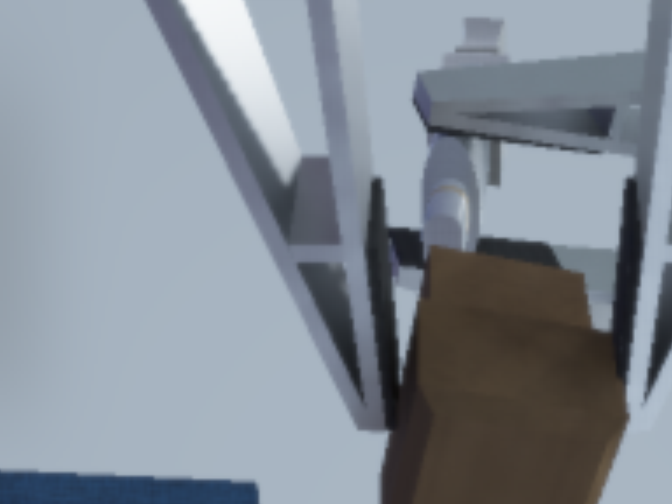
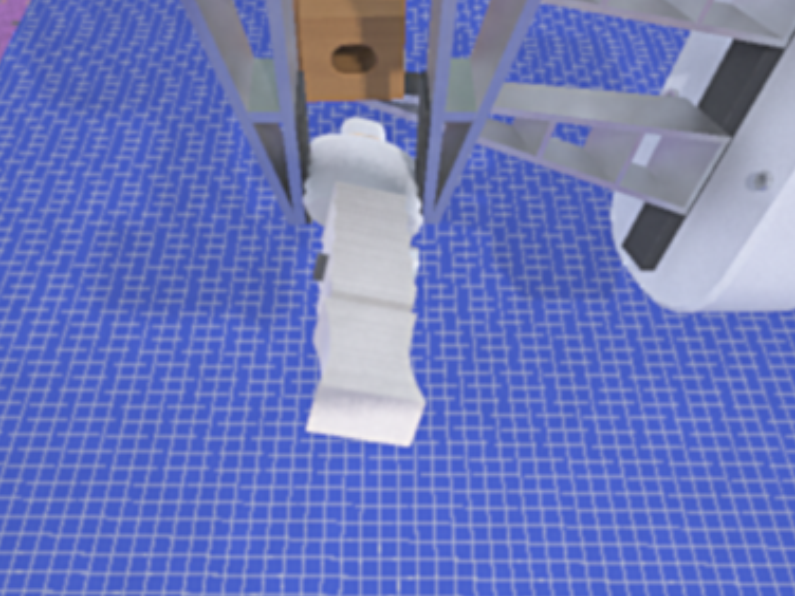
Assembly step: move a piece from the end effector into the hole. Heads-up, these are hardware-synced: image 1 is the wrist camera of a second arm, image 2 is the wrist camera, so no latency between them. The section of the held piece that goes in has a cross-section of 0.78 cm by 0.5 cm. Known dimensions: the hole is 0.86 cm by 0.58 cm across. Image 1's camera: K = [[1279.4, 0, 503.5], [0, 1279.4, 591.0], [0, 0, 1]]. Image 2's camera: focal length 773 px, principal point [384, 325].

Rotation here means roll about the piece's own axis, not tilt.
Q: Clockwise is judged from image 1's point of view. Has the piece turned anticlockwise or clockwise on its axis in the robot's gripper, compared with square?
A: Anticlockwise
